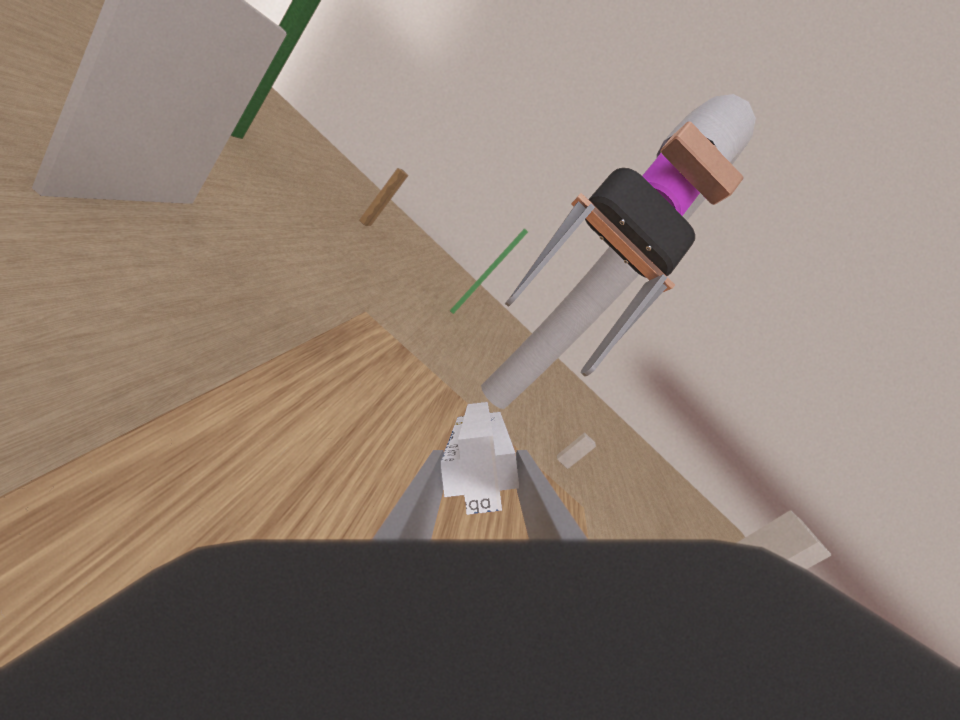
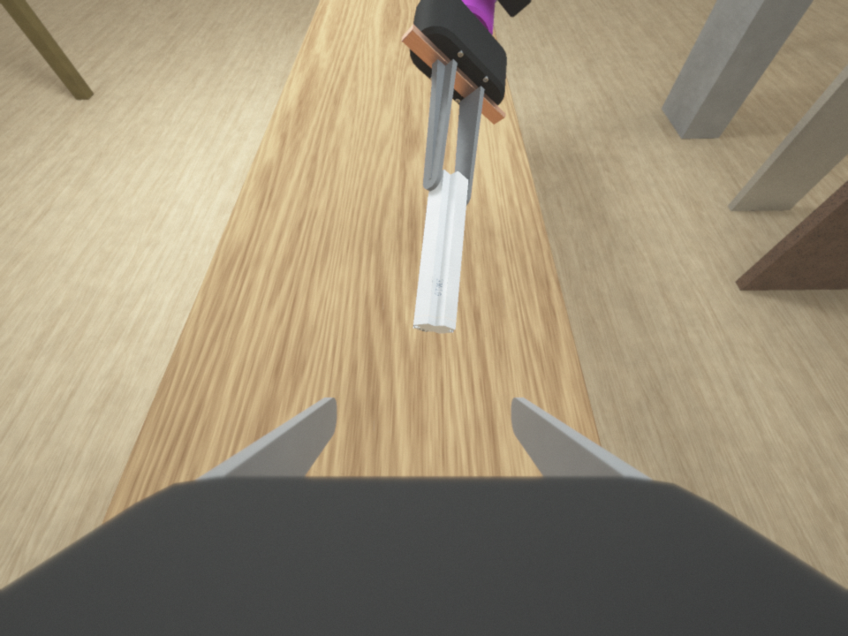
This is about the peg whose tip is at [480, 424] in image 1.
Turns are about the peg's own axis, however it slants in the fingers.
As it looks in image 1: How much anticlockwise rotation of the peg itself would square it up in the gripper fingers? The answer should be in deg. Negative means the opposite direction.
-7
